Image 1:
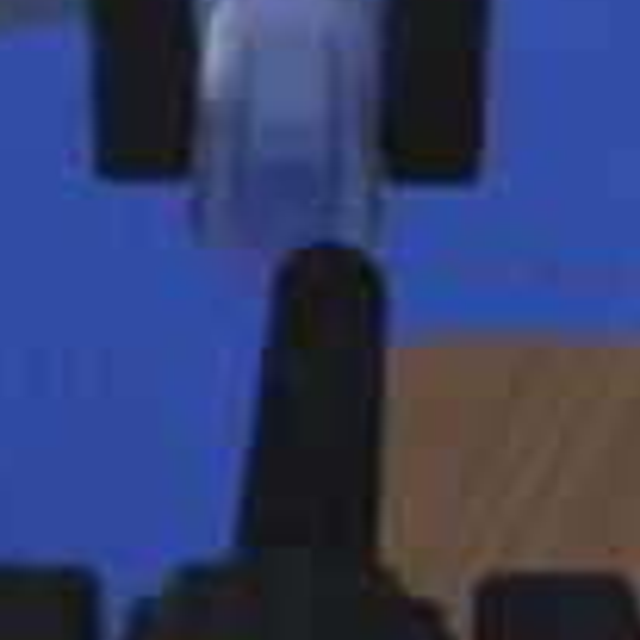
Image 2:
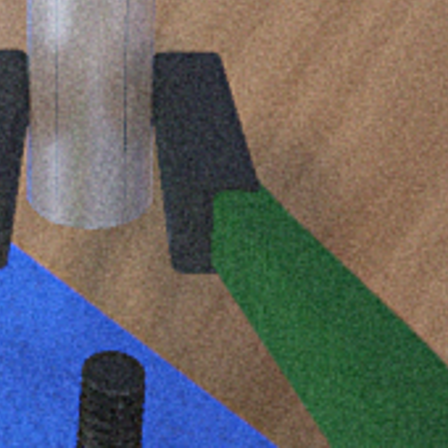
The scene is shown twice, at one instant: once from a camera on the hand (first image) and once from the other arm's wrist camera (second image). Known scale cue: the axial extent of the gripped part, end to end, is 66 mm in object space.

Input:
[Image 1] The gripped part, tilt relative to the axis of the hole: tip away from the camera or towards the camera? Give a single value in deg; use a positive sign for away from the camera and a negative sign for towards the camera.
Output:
3
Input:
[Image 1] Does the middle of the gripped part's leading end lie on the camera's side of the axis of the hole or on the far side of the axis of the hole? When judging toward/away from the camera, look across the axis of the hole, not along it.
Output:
camera's side
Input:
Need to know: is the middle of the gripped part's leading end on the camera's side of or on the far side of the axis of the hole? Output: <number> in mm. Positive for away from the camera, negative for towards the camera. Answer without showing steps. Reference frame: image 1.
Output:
-5.1
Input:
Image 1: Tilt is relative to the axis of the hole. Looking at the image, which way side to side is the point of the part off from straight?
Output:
Right
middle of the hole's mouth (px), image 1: (286, 209)
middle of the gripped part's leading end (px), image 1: (329, 290)
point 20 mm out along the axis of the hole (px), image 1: (285, 315)
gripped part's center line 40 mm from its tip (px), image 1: (305, 559)
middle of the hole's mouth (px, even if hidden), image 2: (89, 194)
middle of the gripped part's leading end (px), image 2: (113, 369)
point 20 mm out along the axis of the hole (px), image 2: (88, 318)
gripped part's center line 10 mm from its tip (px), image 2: (109, 433)
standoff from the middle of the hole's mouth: 24.5 mm
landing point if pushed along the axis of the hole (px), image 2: (115, 213)
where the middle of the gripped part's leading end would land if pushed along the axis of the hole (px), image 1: (326, 161)
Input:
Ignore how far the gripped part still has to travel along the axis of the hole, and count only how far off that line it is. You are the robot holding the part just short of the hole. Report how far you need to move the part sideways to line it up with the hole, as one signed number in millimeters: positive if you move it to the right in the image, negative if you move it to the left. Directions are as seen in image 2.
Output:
-3.8 mm
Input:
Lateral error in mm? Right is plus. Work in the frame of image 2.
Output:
3.8 mm
